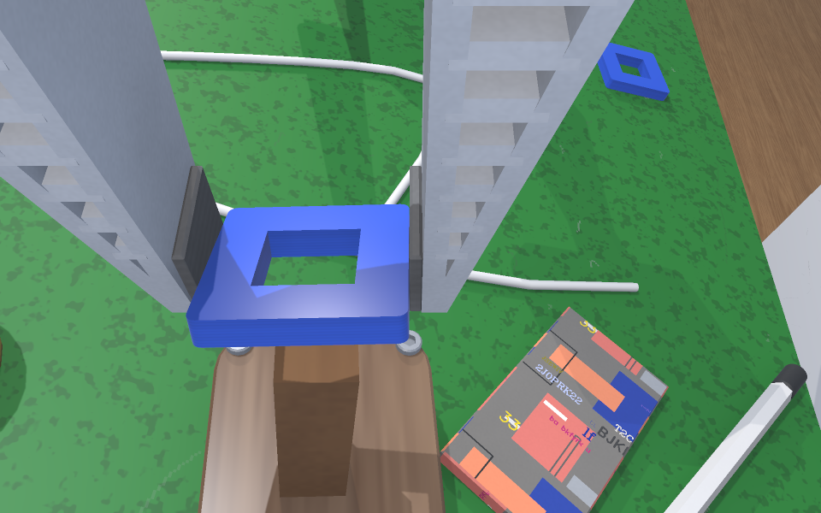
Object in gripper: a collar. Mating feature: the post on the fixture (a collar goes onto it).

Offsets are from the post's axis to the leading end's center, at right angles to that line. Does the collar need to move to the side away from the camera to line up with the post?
No
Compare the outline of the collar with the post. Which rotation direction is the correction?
Counterclockwise
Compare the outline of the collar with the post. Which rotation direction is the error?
Clockwise
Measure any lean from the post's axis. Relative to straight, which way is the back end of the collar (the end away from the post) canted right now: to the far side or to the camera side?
Far side
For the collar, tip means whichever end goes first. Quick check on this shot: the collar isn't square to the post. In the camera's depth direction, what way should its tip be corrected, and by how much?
Away from the camera, 17°
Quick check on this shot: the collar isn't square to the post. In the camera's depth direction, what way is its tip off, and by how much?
Toward the camera, 17°
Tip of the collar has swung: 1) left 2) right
2
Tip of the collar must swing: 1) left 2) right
1
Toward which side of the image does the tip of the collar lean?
Right
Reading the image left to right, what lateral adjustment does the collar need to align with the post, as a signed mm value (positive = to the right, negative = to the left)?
+1 mm
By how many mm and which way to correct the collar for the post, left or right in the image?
1 mm right
